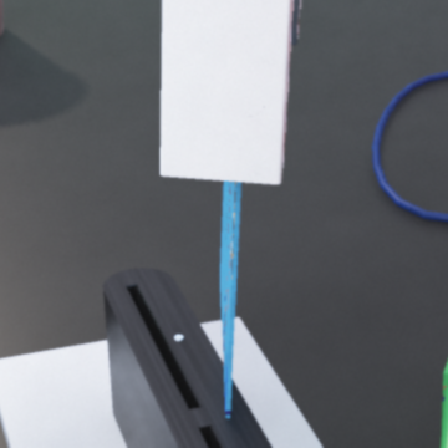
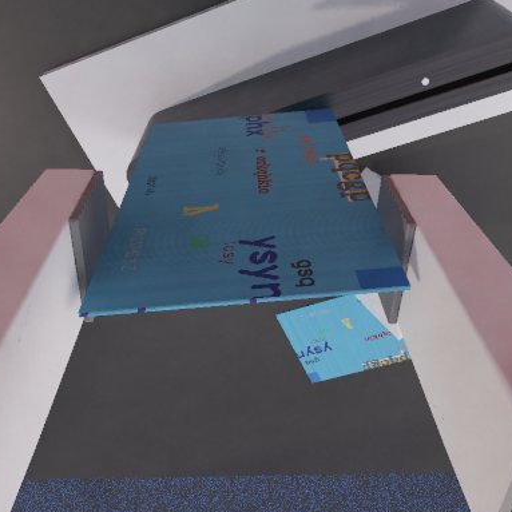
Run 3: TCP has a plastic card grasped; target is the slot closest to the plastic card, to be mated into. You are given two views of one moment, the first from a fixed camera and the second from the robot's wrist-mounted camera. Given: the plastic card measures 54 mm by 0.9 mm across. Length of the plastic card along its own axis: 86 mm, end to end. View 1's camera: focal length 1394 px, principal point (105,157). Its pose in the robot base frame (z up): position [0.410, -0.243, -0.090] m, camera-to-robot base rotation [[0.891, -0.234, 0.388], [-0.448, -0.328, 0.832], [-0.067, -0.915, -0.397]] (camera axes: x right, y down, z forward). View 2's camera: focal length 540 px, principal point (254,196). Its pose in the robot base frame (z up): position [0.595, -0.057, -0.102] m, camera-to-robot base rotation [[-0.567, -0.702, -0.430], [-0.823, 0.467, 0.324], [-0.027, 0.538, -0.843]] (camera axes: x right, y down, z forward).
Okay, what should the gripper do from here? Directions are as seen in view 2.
Tilt the plastic card's rear end 2.4° left and 4.5° farther from the camera, pivoting on its tip. Roll it 15.9° counterclockwise, as seen from its rear end. Move the plastic card 1.3 mm left and 14.9 mm farther from the camera. Then slide it straight in.
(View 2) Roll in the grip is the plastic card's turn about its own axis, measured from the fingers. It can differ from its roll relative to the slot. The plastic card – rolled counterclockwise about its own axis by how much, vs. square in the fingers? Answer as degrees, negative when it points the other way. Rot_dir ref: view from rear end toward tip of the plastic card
6.5
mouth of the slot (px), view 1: (160,341)
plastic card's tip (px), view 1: (224,343)
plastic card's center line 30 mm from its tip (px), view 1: (229,225)
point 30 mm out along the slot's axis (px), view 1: (153,222)
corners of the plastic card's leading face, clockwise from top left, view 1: (220,281), (223,281), (230,414), (225,414)
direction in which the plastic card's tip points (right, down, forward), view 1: [0.00, 0.89, 0.45]
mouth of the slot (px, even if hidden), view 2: (232,157)
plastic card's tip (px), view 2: (241,117)
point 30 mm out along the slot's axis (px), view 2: (225,210)
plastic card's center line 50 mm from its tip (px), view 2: (242,196)
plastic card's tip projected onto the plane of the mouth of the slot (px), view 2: (241,115)
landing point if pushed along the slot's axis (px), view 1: (224,350)
